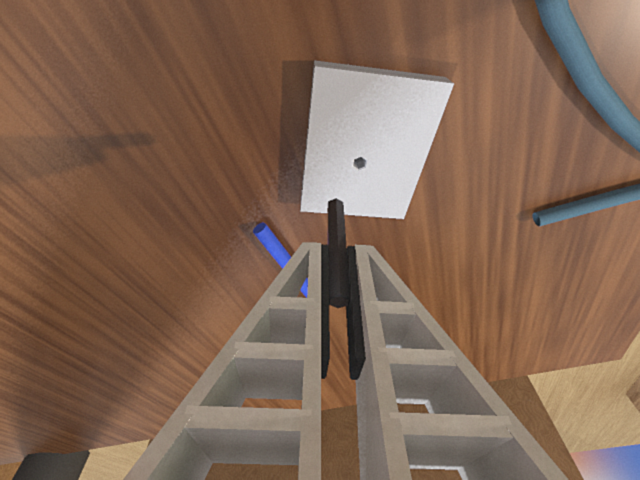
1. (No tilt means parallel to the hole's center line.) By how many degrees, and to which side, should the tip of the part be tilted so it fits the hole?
3.4° to the left
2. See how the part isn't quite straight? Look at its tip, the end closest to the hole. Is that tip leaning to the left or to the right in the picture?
Right
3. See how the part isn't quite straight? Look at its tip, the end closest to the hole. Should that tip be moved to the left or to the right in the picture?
Left
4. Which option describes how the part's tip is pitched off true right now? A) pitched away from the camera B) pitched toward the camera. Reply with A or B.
B
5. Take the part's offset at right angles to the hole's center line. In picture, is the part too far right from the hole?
No
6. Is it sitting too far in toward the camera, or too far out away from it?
Too far in toward the camera
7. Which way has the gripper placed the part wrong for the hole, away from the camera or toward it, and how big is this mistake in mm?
Toward the camera, 12 mm.
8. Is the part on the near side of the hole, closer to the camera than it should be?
Yes
